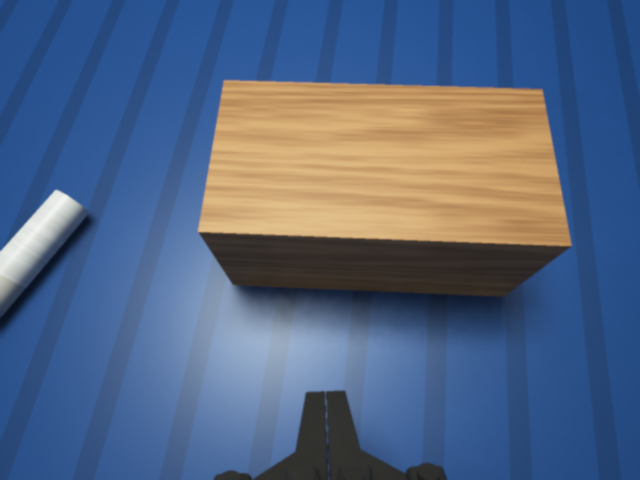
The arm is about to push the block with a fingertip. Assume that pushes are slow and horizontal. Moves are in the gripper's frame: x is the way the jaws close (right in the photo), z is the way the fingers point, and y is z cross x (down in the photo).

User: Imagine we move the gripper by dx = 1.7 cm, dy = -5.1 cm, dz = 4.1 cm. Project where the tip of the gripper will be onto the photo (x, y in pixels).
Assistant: (369, 202)

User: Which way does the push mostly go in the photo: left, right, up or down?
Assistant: up

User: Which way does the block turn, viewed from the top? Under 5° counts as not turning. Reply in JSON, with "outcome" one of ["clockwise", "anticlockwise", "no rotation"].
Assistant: {"outcome": "no rotation"}

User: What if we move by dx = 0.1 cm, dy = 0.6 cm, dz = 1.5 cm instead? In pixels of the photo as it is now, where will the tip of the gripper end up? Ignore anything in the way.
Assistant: (329, 397)

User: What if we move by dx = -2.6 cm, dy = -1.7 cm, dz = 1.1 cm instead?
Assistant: (234, 343)
